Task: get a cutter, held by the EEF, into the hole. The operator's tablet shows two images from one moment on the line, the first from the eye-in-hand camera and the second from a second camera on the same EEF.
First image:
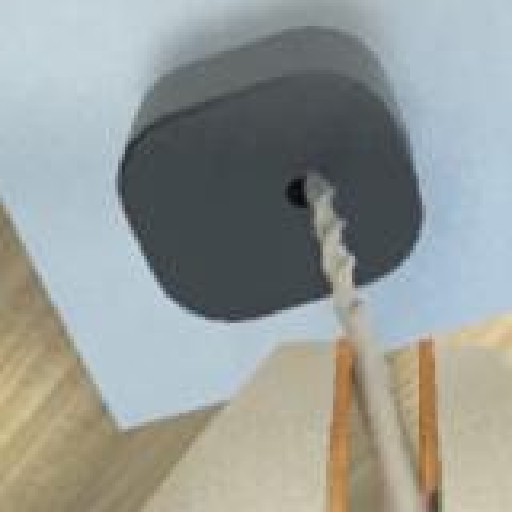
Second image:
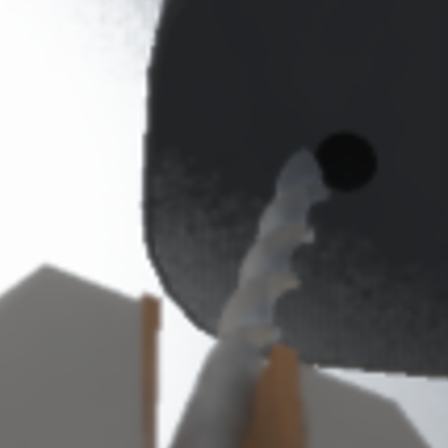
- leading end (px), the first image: (318, 181)
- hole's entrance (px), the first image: (302, 193)
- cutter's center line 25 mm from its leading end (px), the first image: (347, 290)
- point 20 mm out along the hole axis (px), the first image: (302, 278)
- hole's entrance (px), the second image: (345, 162)
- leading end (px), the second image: (308, 174)
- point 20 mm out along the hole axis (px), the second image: (342, 282)
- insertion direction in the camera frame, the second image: [0.12, -0.16, 0.98]
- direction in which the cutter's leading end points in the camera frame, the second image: [0.21, -0.11, 0.97]
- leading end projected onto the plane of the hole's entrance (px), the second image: (308, 172)
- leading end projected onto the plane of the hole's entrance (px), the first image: (318, 180)
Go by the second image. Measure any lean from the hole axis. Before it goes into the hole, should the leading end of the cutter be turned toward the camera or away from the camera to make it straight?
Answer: toward
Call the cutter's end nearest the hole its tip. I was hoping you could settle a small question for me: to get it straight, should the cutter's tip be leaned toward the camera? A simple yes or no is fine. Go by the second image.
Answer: Yes
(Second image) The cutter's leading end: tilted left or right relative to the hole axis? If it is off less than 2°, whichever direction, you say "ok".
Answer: right
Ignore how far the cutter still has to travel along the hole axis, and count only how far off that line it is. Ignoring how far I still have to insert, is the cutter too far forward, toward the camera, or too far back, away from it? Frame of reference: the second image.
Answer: It's too far back.
